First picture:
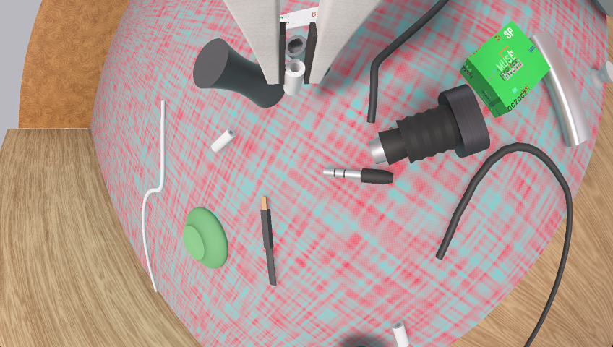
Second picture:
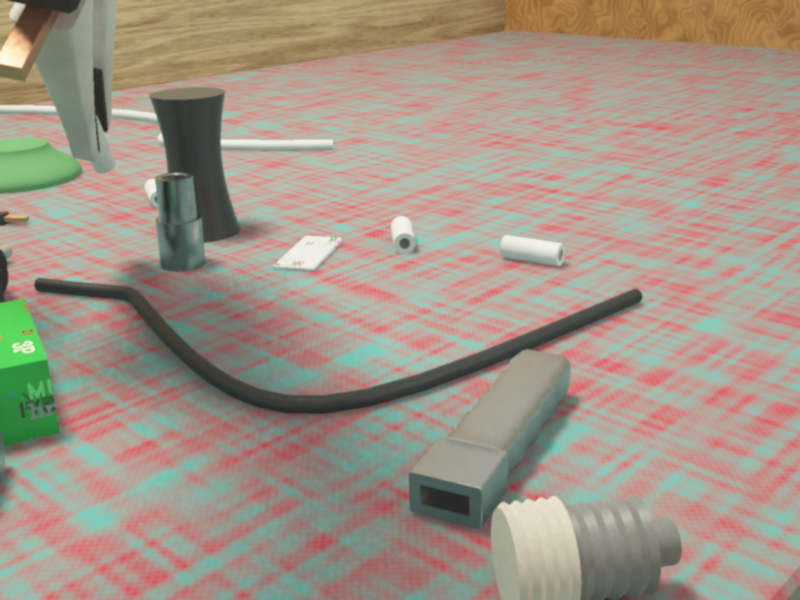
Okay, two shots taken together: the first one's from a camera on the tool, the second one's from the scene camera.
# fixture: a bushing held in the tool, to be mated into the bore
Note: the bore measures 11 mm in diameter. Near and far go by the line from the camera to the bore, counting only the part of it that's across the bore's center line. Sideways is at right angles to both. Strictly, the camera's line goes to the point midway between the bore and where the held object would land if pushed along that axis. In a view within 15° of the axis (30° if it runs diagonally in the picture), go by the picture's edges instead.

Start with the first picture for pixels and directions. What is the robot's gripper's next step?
Tilt the bushing's tail end 24° down in the image and 22° farther from the camera, pivoting on its tip. Shift the bushing 23 mm up in the image and 23 mm farther from the camera. Then push it straight in.
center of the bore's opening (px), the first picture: [294, 45]
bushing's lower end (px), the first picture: [292, 87]
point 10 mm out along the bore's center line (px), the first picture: [287, 39]
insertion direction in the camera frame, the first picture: [0.42, -0.06, 0.90]
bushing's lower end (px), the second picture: [104, 165]
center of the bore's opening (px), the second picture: [173, 176]
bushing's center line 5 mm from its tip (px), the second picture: [101, 157]
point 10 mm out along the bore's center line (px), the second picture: [171, 154]
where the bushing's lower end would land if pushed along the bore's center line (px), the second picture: [105, 175]
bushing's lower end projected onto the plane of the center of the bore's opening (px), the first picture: [295, 89]
